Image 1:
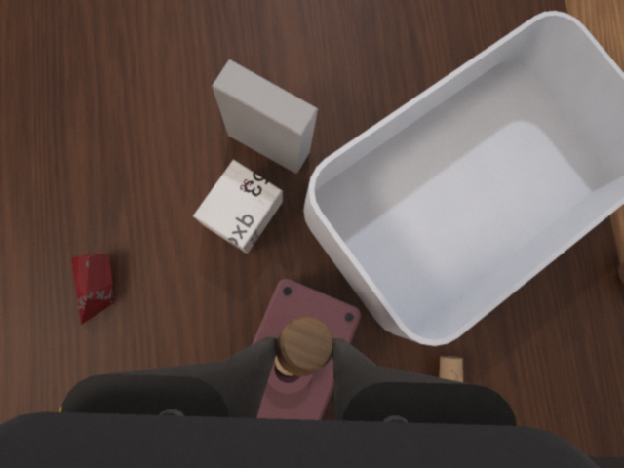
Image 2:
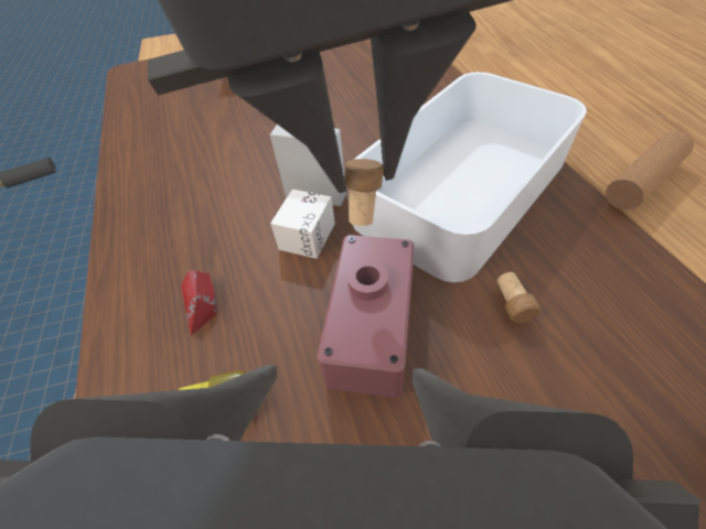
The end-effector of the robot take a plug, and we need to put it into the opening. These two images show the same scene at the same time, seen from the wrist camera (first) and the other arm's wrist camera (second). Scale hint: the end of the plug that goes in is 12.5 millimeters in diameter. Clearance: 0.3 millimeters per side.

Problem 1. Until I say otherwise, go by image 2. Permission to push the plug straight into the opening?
Not yet. Swing the plug's rear end 6° to the left and 20° toward the viewer, pivoting on its tip. Shift the plug 1.9 mm to the right and 8.3 mm toward the viewer. Then push it straight in.

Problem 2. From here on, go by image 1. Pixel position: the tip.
[290, 359]

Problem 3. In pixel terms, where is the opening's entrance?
[288, 367]

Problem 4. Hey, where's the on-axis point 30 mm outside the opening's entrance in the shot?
[290, 381]

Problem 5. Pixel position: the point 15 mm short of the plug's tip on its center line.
[299, 351]

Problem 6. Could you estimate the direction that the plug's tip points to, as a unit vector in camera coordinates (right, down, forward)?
[-0.25, 0.45, 0.86]

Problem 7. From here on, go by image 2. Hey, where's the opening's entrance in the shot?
[367, 275]

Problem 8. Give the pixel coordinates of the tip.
[361, 221]

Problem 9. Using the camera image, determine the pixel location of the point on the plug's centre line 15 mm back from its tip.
[362, 191]

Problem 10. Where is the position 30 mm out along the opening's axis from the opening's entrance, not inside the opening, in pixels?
[365, 237]

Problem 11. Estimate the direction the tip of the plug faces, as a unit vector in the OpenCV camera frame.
[-0.04, 0.85, 0.52]

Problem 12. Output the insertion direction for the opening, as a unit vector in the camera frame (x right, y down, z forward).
[0.06, 0.62, 0.78]

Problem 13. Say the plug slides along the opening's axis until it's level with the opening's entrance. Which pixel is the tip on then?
[363, 263]

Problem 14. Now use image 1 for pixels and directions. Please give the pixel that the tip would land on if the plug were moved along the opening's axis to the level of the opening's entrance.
[288, 348]
